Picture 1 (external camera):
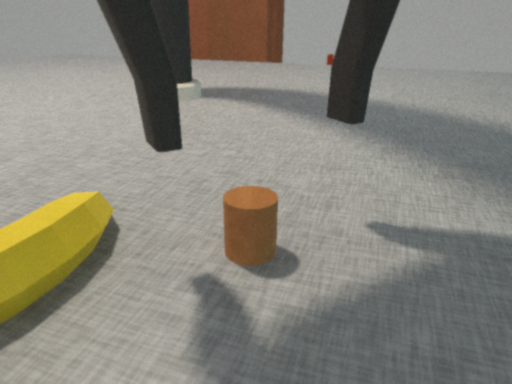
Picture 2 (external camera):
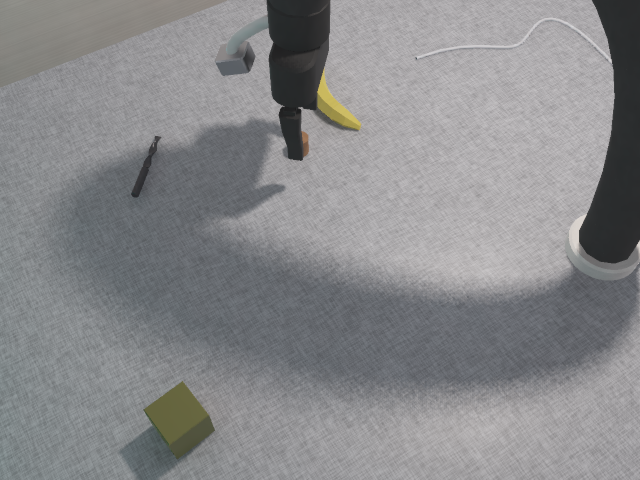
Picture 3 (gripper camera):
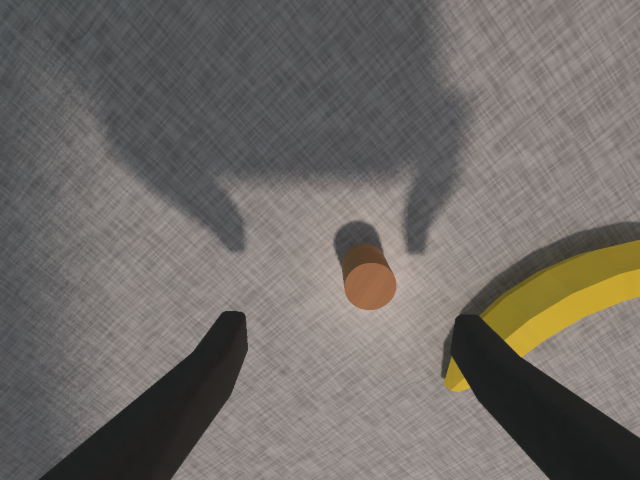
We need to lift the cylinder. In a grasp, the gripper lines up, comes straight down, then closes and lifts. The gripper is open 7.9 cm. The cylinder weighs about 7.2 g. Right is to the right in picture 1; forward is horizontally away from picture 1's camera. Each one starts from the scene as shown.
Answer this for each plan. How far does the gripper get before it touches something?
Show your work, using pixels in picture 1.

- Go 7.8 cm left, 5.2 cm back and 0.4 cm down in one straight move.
Path of the gripper's tip: (265, 130) to (16, 185)
Height above the table: 5.3 cm to 4.9 cm
Nothing is in the way.
Answer: All the way

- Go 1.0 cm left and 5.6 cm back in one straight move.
Path of the gripper's tip: (265, 130) to (235, 180)
Height above the table: 5.3 cm to 5.3 cm
Nothing is in the way.
Answer: All the way
